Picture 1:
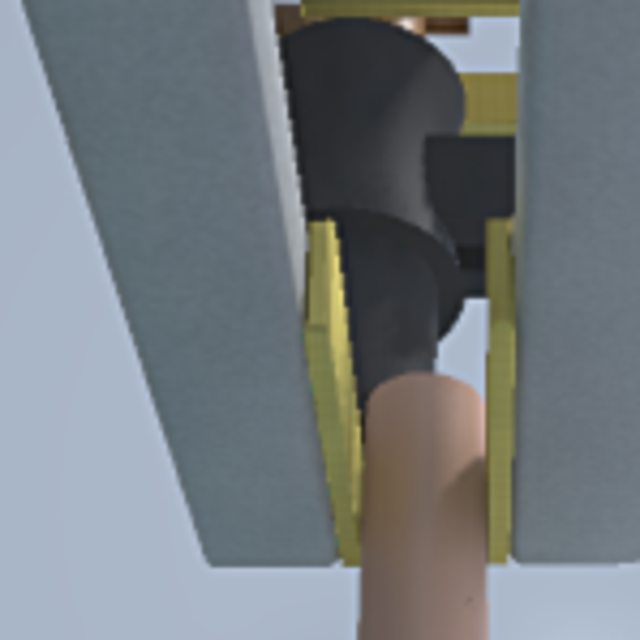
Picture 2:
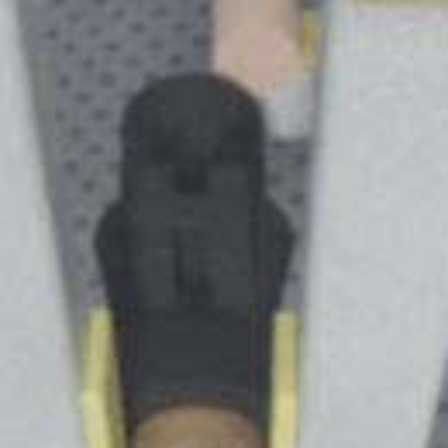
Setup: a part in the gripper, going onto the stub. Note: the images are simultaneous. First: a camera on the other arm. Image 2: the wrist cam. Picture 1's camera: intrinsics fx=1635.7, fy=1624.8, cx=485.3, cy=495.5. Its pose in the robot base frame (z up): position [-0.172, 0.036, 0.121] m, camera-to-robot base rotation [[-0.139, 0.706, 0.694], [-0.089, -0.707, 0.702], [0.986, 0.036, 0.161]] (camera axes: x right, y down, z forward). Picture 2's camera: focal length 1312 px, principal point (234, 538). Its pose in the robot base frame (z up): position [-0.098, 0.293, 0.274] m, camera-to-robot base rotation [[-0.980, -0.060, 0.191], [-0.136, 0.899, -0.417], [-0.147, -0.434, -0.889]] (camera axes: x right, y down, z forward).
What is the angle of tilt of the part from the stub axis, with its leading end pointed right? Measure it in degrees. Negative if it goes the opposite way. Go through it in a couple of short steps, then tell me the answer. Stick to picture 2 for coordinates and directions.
Leading end at (192, 129)
50 mm back along its center line: (196, 417)
If it were straight, that would be at (186, 418)
The difference has a component of 10.5 px right
At about 8.05 px/mm, that's 10.5 / 8.05 = 1.3 mm
Its tail end leans asin(1.3 / 50) = 1° that way, so its leading end points left
So: -1
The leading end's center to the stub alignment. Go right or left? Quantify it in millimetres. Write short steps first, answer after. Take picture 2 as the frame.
Leading end at (192, 129), stub at (256, 62)
Gap along the axis ≈ 2.7 mm
Pushed straight on, it lands at (192, 116)
Its miss has a component of 63.3 px left
Scale that way ≈ 7.1 px/mm
Offset = 63.3 / 7.1 = 8.9 mm
So: 8.9 mm right
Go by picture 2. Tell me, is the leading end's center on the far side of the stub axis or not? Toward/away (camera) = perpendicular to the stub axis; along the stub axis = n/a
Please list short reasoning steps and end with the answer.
Picture 2: leading end at (192, 129), stub at (256, 62)
Picture 1: leading end at (338, 447), stub at (425, 411)
Let g be the gap along the axis, d the offset away from picture 2's camera, and s the offset to the right in picture 2
s ≈ -8.9 mm
In picture 2 it looks 8.8 mm out along the axis: 0.65 g + 0.76 d + 0.03 s = 8.8
In picture 1 it looks -9.2 mm across the axis (right is positive): -1.0 d - 0.05 s = -9.2
Solving: g = 2.7 mm, d = 9.6 mm
So: Yes
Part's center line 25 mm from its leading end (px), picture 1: (348, 275)
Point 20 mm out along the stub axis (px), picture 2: (257, 169)
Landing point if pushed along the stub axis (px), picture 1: (337, 466)
